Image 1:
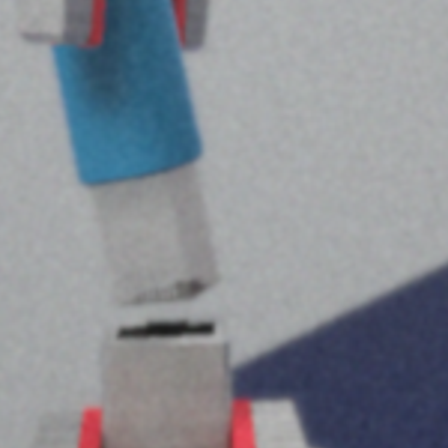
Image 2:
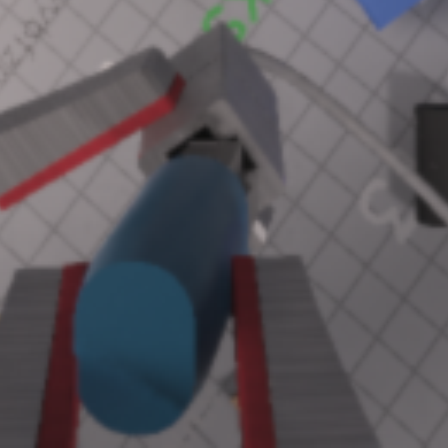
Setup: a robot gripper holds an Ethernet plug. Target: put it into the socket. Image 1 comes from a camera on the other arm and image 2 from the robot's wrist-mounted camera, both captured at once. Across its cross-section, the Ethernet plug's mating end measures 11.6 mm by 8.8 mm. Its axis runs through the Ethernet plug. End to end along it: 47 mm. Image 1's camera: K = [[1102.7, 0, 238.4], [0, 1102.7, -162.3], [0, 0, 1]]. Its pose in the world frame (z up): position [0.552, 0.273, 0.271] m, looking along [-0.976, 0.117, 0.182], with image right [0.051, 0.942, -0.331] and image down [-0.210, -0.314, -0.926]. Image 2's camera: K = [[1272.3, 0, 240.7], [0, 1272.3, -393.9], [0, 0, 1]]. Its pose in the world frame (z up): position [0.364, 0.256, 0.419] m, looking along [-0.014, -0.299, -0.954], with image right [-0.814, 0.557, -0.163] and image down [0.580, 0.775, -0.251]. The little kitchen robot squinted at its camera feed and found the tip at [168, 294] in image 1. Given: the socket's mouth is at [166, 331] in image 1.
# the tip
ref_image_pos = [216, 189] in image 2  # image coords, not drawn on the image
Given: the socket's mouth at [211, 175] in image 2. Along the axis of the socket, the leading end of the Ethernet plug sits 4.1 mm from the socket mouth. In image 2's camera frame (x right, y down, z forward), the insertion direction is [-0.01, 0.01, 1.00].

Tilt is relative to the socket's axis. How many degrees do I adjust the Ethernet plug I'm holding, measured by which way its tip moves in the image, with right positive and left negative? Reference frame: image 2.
-9°
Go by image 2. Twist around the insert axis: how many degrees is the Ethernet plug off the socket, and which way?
34°, clockwise
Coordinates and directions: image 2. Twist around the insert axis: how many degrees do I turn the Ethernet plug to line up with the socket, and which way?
34°, counterclockwise
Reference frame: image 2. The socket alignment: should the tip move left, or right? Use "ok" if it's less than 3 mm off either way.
ok
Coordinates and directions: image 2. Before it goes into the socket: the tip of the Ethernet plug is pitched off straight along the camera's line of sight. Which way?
Away from the lens
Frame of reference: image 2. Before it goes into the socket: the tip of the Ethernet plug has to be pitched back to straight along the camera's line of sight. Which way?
Toward the lens
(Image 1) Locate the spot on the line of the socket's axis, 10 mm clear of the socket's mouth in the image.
[164, 244]
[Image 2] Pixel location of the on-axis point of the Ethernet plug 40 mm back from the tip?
[150, 316]
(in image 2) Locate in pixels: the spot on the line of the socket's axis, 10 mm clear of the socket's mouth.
[210, 211]
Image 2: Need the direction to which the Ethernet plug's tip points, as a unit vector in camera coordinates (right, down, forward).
[0.14, 0.14, 0.98]
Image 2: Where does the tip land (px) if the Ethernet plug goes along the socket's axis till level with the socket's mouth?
[216, 175]
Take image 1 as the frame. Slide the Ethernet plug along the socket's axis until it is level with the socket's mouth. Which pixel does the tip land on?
[169, 330]
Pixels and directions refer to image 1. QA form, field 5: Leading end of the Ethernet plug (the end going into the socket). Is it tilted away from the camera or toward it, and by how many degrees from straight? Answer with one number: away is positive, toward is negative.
2°
